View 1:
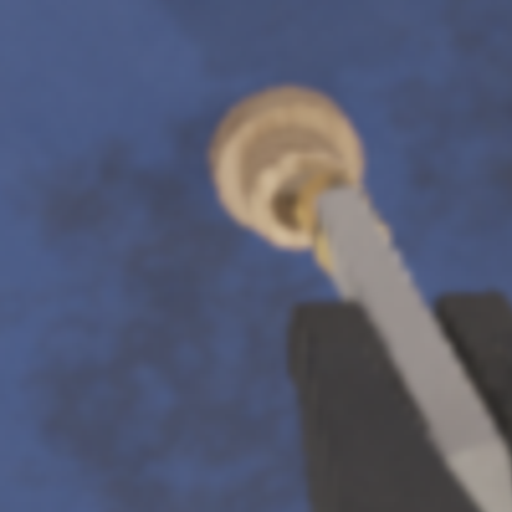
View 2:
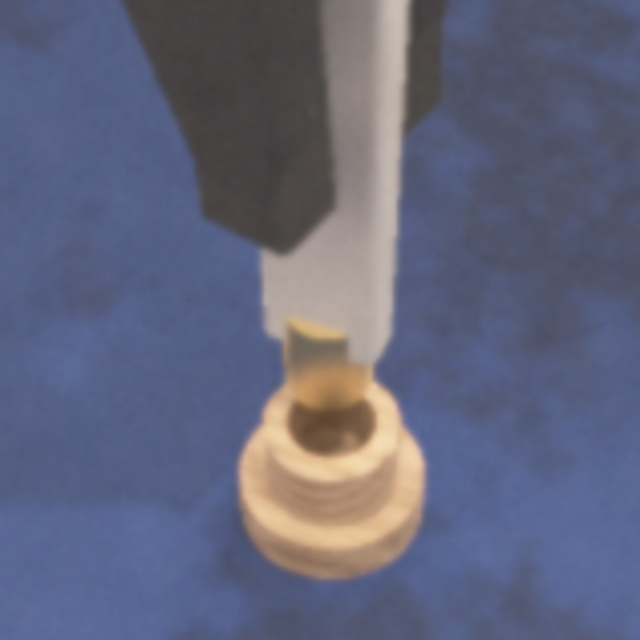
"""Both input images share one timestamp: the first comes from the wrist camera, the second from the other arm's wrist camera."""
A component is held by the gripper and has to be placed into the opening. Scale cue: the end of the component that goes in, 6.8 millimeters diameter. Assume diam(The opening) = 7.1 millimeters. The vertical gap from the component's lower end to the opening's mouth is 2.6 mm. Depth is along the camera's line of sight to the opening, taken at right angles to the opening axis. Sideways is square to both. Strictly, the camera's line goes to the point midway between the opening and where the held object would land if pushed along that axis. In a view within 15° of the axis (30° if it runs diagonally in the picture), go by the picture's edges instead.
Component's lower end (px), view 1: (329, 200)
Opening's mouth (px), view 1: (305, 202)
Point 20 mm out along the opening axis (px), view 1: (357, 308)
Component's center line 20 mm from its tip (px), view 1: (384, 309)
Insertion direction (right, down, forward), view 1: [-0.04, -0.46, 0.89]
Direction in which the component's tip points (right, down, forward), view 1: [-0.04, -0.46, 0.89]
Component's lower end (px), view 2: (328, 377)
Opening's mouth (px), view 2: (331, 421)
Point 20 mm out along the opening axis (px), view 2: (330, 245)
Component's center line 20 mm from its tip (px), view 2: (327, 196)
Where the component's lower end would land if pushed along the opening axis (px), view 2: (328, 398)
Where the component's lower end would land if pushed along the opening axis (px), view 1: (323, 188)
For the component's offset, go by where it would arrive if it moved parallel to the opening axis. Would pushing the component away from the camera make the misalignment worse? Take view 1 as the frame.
No
